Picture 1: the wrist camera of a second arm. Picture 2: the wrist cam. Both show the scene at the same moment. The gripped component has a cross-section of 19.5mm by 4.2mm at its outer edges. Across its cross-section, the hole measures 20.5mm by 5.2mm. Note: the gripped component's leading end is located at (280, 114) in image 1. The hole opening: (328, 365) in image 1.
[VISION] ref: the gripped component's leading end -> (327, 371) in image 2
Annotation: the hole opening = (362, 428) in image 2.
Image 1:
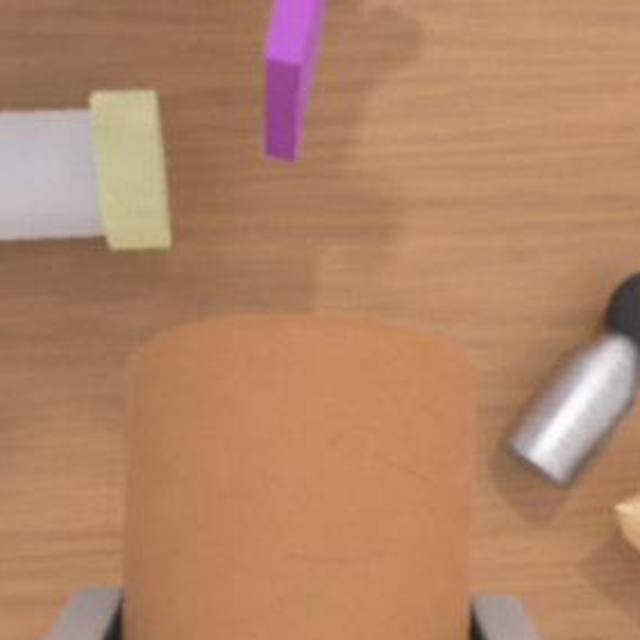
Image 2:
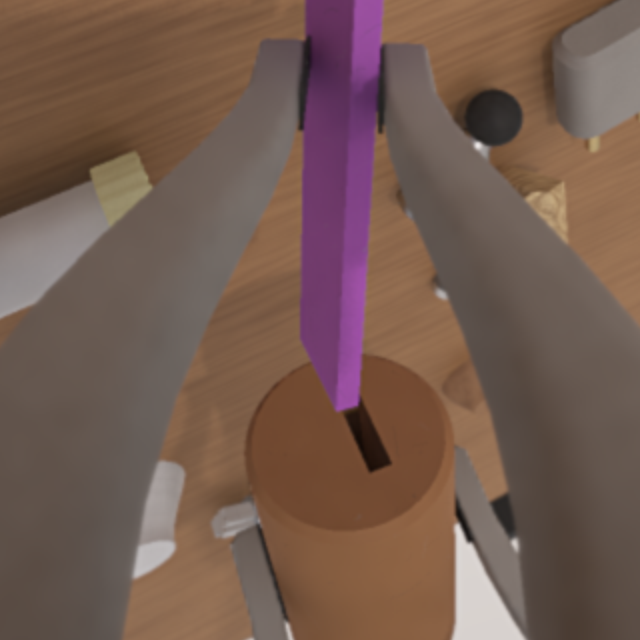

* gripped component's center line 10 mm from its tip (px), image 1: (295, 37)
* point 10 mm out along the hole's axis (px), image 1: (330, 288)
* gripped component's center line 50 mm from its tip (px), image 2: (336, 138)
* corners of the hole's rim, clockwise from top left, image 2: (334, 395), (356, 387), (392, 464), (369, 473)
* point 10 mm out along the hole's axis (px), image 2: (359, 399)
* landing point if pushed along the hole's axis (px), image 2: (341, 459)
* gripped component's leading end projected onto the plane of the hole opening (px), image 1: (275, 353)

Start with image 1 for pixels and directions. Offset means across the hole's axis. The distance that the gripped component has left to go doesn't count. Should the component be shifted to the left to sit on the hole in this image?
No

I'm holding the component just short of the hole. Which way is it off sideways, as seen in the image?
Left.

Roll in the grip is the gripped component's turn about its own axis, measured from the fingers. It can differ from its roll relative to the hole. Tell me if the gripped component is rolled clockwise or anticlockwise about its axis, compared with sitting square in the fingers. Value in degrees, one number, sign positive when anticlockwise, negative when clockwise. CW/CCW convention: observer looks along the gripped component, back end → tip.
23

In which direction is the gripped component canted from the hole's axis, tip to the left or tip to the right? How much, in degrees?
left, 9°

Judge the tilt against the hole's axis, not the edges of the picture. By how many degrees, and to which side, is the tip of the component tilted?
9° to the left

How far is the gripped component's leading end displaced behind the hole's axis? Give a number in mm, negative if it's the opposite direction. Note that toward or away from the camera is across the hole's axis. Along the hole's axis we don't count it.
-5

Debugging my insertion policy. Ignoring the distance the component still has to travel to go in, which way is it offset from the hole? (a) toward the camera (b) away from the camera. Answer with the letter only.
a

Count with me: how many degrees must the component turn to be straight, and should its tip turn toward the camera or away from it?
5 degrees, away from the camera.

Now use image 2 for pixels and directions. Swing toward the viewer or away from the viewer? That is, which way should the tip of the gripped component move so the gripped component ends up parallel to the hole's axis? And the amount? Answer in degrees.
away, 7°
